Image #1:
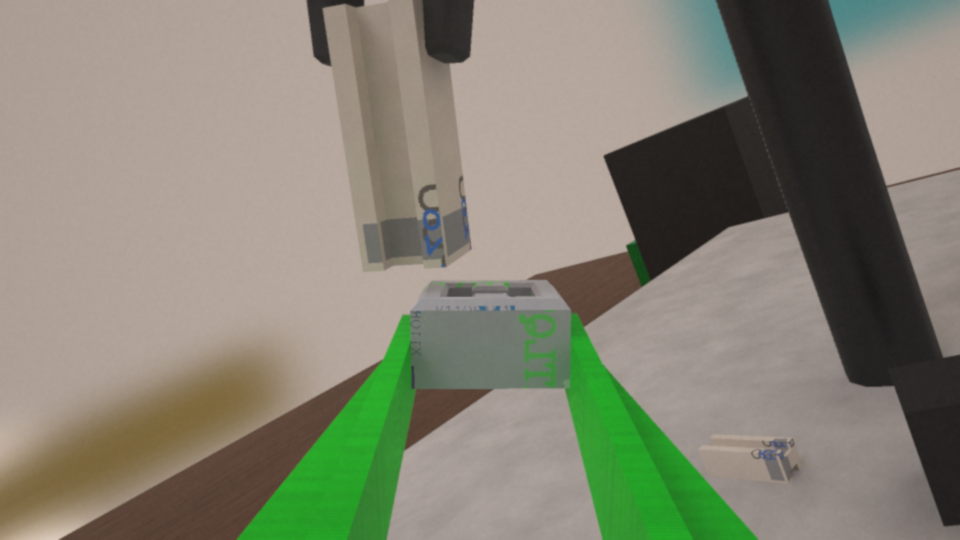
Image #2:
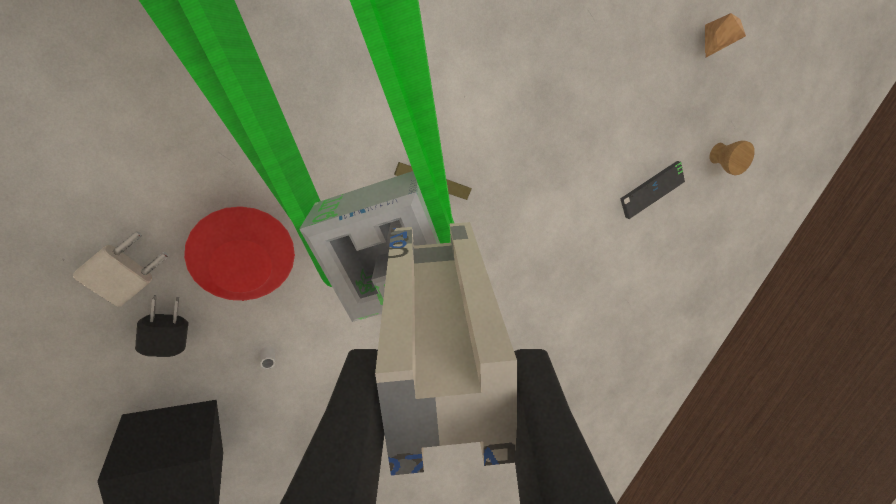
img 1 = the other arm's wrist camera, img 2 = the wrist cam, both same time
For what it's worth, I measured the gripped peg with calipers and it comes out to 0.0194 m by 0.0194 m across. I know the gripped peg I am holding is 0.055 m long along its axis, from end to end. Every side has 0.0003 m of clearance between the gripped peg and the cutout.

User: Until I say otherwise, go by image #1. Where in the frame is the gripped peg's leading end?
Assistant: (419, 260)

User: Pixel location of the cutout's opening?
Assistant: (490, 289)

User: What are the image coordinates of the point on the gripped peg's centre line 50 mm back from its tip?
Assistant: (388, 32)

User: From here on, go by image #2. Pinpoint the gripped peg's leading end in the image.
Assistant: (433, 260)

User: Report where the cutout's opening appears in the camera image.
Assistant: (378, 263)

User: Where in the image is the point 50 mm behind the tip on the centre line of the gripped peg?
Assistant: (447, 396)

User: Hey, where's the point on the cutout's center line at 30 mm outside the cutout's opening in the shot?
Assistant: (359, 336)

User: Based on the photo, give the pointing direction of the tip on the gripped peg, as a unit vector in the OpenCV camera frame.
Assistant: [-0.07, -0.40, 0.91]

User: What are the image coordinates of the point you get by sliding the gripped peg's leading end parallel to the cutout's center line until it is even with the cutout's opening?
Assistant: (434, 247)

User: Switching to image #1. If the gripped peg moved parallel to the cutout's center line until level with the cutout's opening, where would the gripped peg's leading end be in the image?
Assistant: (420, 289)

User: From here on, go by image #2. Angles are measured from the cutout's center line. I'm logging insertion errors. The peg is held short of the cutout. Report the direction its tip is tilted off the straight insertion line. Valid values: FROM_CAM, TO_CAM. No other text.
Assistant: FROM_CAM

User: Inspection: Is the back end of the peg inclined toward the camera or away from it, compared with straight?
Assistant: The back end is inclined 7° toward the camera.

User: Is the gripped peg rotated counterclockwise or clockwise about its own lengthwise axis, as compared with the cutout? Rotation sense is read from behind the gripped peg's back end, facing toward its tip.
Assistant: Clockwise

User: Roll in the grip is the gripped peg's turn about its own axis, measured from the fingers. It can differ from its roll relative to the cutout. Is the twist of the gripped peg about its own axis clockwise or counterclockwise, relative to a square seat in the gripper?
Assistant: Counterclockwise

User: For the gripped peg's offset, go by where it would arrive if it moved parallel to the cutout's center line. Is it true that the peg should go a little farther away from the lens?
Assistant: Yes

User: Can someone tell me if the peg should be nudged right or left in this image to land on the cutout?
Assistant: It should be nudged left.

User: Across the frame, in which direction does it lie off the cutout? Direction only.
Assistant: right
